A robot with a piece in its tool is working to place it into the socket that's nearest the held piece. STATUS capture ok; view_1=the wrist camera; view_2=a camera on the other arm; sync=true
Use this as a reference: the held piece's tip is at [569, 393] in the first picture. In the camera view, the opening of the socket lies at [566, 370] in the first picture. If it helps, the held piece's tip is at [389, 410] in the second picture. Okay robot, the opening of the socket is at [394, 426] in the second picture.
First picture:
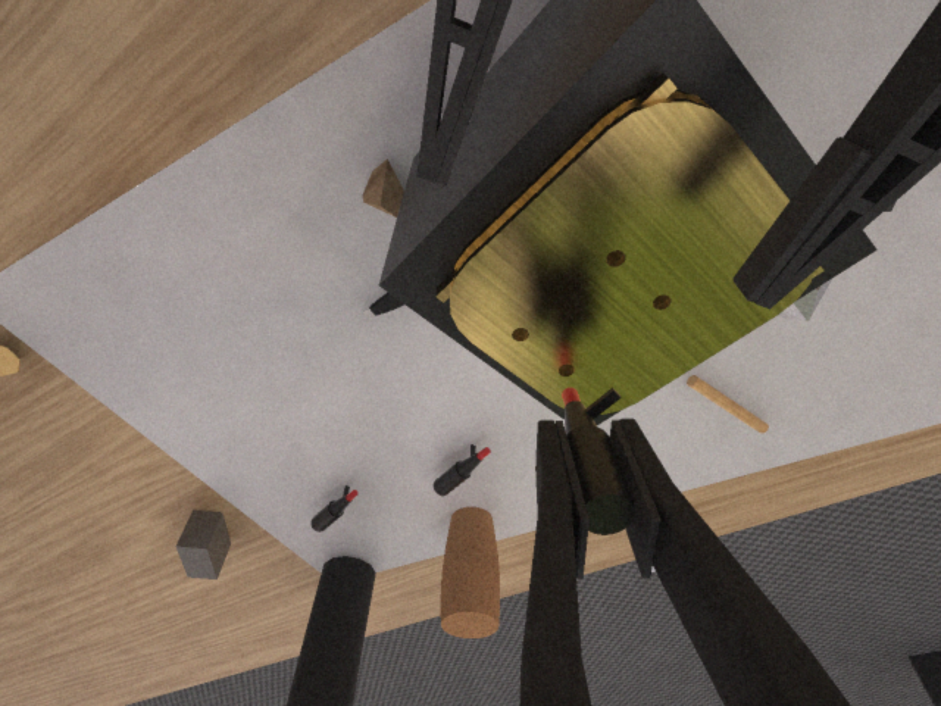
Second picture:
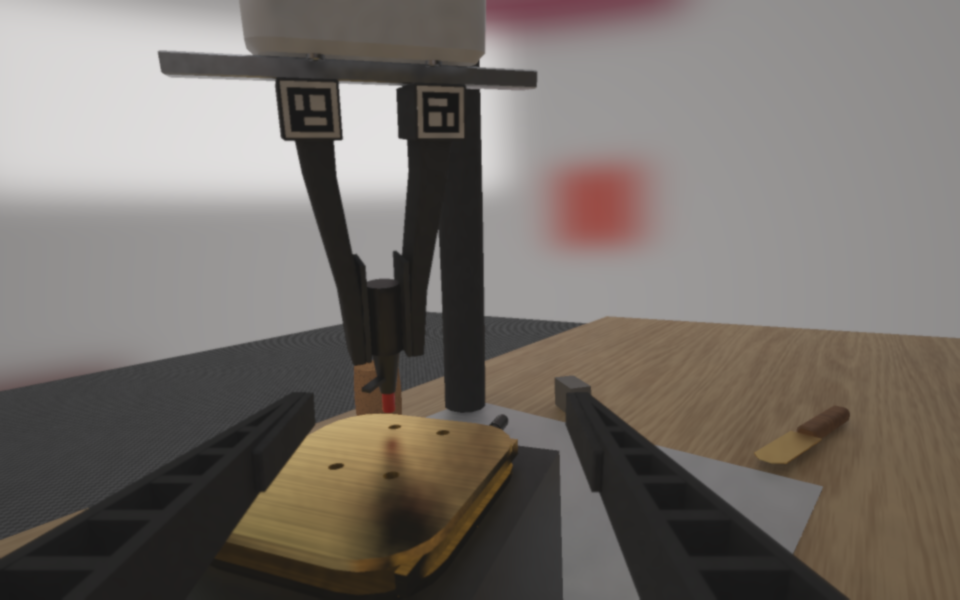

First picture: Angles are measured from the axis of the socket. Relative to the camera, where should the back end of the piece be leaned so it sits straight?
Away from the camera
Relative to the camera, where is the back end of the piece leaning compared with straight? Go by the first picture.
Toward the camera
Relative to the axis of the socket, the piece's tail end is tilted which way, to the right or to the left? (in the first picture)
Right
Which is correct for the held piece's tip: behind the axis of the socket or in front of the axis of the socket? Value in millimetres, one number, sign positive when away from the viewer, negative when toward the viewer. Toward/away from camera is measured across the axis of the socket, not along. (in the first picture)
5.0
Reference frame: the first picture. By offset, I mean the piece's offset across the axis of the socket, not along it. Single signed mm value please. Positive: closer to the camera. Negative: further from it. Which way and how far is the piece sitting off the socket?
-5.0
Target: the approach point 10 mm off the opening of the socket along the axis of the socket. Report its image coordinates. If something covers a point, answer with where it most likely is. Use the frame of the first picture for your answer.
[570, 393]
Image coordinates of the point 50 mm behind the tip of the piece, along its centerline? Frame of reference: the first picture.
[606, 511]
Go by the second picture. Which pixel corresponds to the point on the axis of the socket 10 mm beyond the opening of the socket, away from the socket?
[393, 401]
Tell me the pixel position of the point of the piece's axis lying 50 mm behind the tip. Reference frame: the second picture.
[382, 286]
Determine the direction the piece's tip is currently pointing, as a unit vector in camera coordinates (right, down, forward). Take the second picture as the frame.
[-0.01, 0.95, 0.32]
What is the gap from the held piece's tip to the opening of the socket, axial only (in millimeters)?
5.2 mm
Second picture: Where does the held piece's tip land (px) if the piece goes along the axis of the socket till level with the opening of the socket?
[390, 423]
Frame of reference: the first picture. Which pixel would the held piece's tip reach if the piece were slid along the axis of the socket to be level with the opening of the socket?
[567, 382]
